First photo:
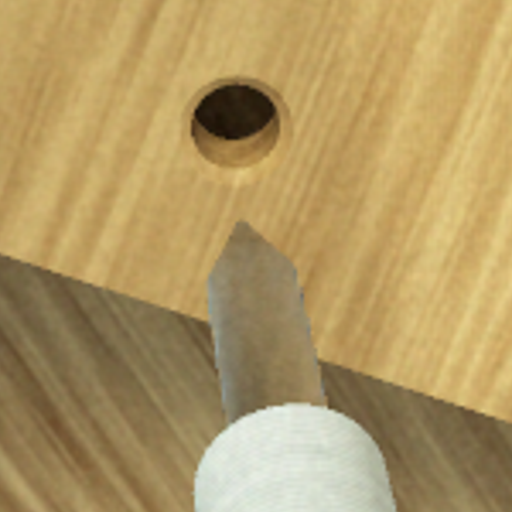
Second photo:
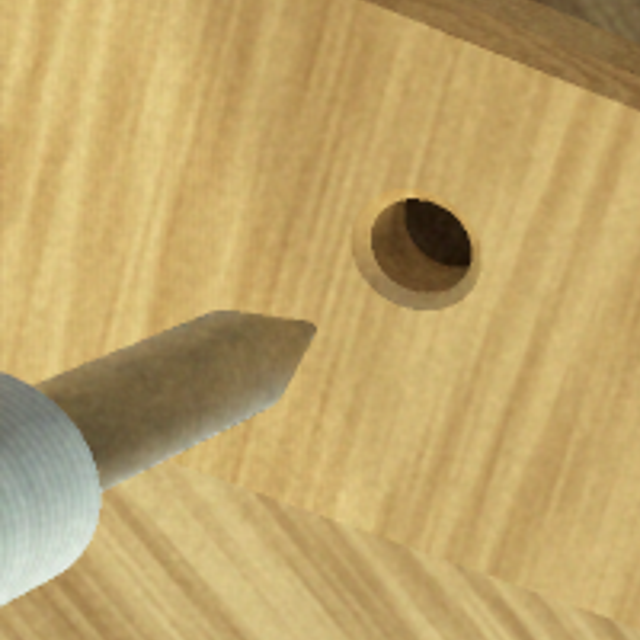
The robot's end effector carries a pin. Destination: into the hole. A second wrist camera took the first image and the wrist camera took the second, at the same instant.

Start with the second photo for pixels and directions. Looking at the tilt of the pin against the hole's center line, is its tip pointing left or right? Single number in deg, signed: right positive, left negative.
+3
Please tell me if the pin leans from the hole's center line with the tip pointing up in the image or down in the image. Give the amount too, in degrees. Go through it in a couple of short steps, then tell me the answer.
Tip at (309, 328)
20 mm back along its center line: (109, 419)
If it were straight, that would be at (143, 454)
The difference has a component of 35.8 px up in the image
At about 21.11 px/mm, that's 35.8 / 21.11 = 1.7 mm
Its rear end leans asin(1.7 / 20) = 5° that way, so its tip points down in the image
Final answer: 5° down
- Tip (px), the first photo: (241, 226)
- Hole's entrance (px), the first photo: (235, 131)
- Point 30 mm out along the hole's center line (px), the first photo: (244, 315)
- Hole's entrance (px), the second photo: (416, 250)
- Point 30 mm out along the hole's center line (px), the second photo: (202, 413)
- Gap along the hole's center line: 16.3 mm
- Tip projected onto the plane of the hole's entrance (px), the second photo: (415, 248)
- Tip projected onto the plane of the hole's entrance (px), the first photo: (236, 133)
